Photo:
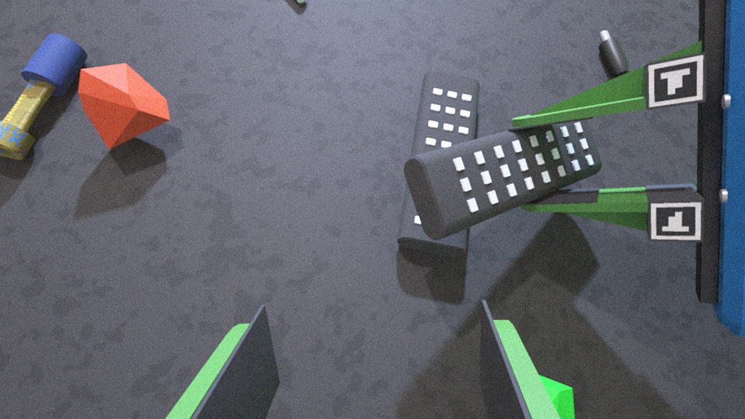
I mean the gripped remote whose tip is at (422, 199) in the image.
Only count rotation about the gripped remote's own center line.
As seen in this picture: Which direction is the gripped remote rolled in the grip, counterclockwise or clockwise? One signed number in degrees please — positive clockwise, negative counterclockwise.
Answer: -15.1
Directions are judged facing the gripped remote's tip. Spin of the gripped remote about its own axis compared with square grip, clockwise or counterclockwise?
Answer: counterclockwise
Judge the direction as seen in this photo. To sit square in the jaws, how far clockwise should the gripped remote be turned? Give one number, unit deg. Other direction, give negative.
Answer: 15.1
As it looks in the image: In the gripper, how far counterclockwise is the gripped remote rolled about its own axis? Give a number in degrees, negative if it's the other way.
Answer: 15.1
